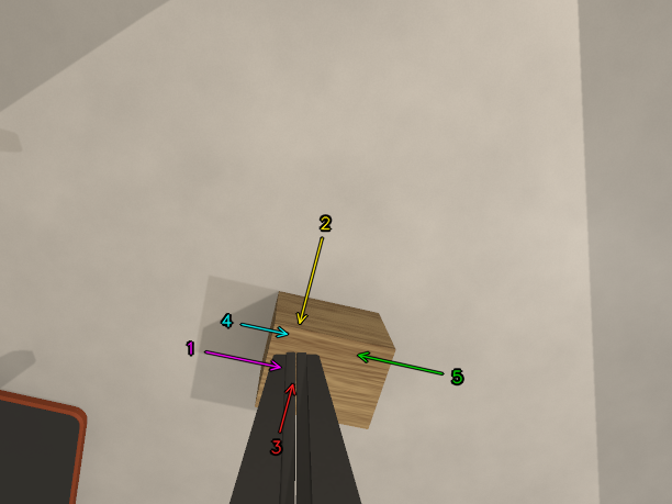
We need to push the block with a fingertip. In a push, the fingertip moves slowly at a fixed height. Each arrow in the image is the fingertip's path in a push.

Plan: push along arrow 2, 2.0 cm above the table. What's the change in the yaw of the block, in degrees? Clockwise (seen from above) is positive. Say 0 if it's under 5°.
-18
